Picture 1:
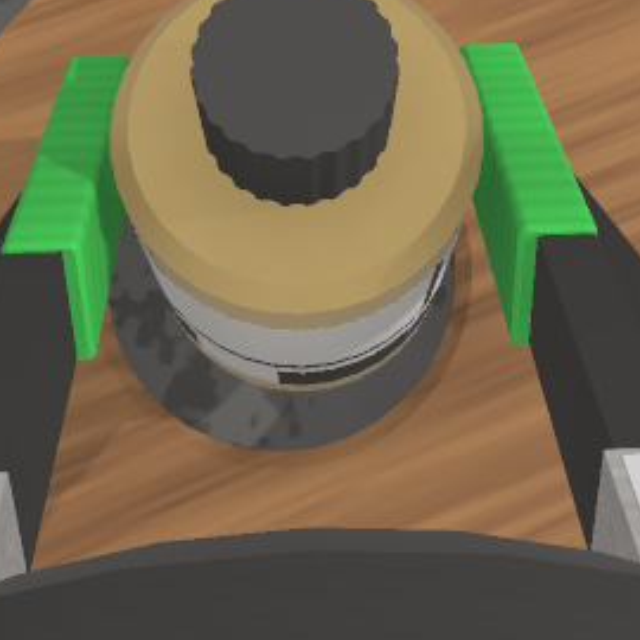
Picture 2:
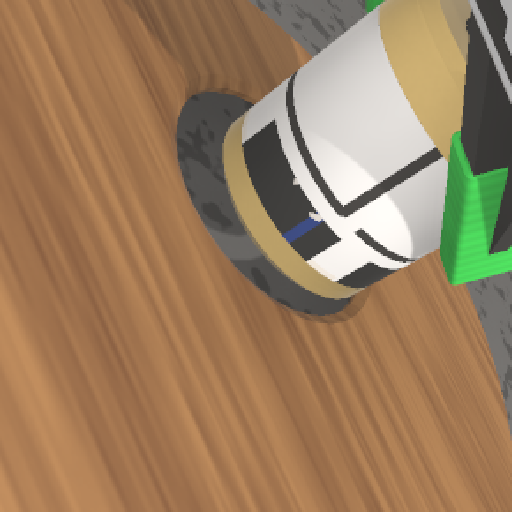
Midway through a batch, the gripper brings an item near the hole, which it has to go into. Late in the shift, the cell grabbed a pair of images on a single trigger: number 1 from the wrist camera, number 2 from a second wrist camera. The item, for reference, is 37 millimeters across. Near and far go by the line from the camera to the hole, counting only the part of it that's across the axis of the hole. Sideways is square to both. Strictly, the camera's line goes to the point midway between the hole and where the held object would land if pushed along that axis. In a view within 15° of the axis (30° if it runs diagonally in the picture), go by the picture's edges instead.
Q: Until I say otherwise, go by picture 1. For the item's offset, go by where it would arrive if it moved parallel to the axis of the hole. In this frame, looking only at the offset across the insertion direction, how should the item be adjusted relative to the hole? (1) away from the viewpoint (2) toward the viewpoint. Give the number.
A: 2

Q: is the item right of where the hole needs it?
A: yes
